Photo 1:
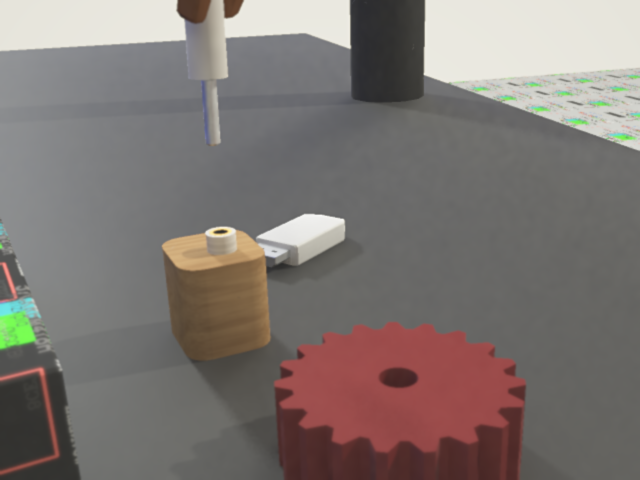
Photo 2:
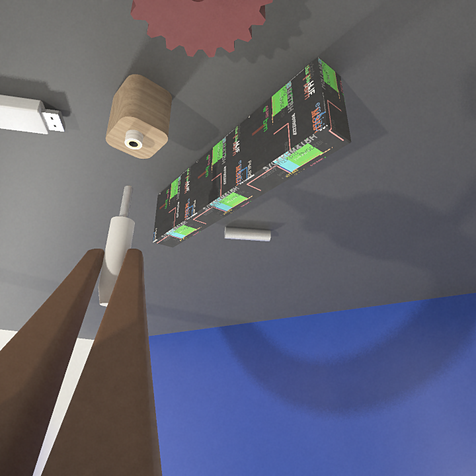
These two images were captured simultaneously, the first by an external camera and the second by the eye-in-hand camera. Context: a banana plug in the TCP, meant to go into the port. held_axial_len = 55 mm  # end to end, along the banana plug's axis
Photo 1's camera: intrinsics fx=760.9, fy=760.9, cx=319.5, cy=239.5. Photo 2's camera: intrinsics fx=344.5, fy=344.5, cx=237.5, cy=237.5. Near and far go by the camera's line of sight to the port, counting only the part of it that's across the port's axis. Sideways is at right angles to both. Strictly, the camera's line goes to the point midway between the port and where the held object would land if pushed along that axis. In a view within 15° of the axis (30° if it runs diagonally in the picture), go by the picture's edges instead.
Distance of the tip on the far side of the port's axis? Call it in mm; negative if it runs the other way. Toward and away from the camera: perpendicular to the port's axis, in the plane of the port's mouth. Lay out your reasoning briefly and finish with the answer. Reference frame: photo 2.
Photo 2: tip at x=129, y=187, port at x=133, y=144
Photo 1: tip at x=213, y=144, port at x=220, y=232
Let g be the gap along the axis, d the offset away from photo 2's camera, and s the offset to the right in photo 2
s ≈ 0.9 mm
In photo 2 it looks 19.7 mm out along the axis: 0.8 g + 0.6 d = 19.7
In photo 1 it looks 0.0 mm across the axis (right is positive): -0.61 d - 0.8 s = 0.0
Solving: g = 25.5 mm, d = -1.2 mm
So: -1.2
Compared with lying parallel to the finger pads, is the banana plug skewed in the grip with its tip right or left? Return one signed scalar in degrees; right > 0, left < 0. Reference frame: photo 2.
1
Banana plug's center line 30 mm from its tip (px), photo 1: x=204, y=30
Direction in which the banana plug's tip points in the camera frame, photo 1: [0.02, 0.94, 0.33]
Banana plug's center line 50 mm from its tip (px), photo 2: x=110, y=291
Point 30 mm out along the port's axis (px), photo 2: x=125, y=196
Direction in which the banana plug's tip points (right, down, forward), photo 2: [0.02, -0.92, 0.40]
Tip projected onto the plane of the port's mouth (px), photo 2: x=135, y=142
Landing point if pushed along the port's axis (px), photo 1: x=220, y=233
